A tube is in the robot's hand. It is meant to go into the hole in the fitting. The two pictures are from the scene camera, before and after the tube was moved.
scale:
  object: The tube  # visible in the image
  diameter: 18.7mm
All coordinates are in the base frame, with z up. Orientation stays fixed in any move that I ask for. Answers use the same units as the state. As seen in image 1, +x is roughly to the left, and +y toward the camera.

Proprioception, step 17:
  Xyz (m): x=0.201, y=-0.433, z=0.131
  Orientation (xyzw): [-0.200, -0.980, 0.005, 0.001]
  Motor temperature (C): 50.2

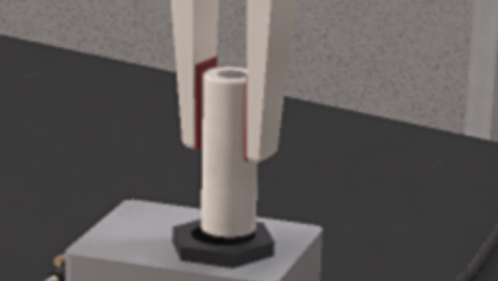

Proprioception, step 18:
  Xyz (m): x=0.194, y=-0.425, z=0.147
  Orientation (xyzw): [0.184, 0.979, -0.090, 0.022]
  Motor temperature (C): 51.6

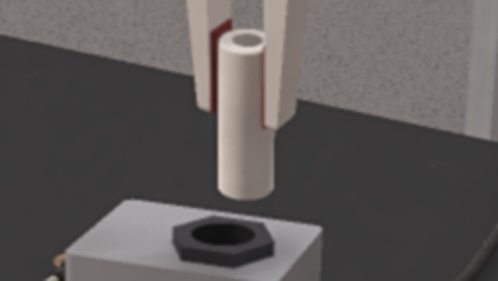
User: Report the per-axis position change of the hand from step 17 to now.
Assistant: x=-0.007, y=0.008, z=0.016
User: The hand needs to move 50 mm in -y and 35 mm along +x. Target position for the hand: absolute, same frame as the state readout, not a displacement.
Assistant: x=0.229, y=-0.475, z=0.147
